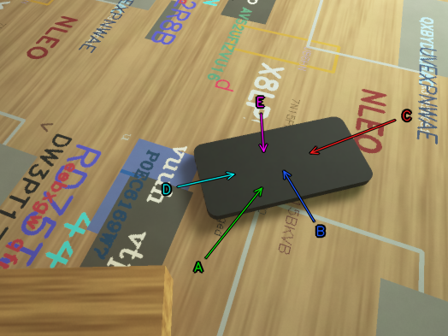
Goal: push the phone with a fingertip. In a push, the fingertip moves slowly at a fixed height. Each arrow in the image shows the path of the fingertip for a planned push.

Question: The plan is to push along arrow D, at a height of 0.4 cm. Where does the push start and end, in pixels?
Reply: From (177, 186) to (233, 174)

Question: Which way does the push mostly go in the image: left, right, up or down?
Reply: right

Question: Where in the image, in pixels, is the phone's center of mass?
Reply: (280, 164)

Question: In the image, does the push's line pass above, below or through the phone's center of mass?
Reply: Through it

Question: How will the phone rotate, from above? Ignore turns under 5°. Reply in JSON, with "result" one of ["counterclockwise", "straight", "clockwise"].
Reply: {"result": "straight"}
